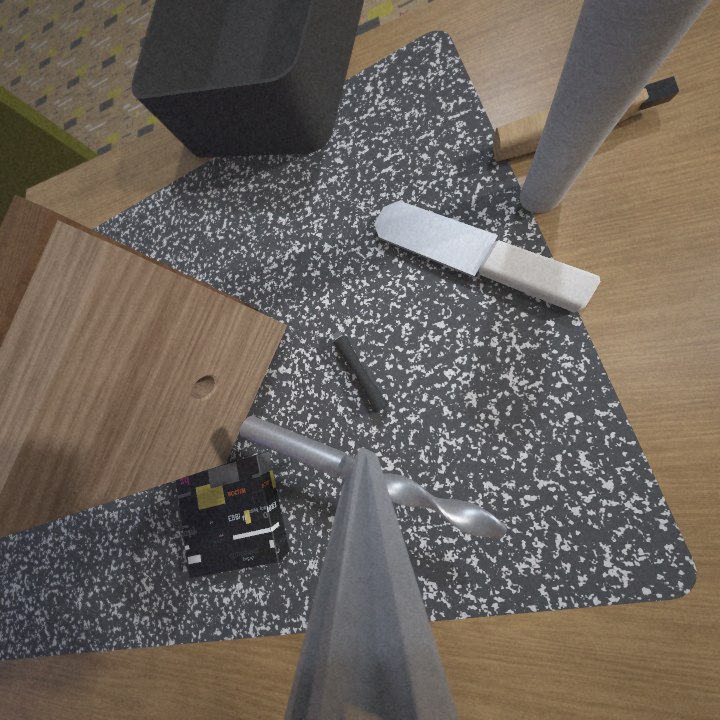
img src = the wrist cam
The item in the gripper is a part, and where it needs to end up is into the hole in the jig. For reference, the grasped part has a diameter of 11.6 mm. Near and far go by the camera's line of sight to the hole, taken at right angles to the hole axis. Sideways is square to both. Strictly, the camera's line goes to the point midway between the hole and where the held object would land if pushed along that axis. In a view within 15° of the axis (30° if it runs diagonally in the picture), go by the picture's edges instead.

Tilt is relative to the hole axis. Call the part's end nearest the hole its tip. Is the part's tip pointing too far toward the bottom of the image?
Yes
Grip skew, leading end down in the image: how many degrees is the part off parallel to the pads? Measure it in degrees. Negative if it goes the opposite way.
8
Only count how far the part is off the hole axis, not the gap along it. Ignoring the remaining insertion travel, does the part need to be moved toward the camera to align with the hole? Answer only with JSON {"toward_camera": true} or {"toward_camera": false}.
{"toward_camera": true}
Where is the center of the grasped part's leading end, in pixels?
[246, 425]
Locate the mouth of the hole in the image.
[205, 388]
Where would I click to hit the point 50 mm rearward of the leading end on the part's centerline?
[331, 461]
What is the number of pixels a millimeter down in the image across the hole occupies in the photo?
2.0
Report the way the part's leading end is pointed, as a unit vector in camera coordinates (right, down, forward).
[-0.92, -0.27, 0.27]
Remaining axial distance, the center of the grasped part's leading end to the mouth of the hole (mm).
29 mm
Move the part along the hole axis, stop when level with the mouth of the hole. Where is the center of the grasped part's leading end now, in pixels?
[207, 401]
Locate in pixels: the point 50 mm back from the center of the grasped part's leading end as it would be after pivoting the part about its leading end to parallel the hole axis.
[326, 475]
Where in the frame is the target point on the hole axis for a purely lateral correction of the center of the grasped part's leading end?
[245, 412]
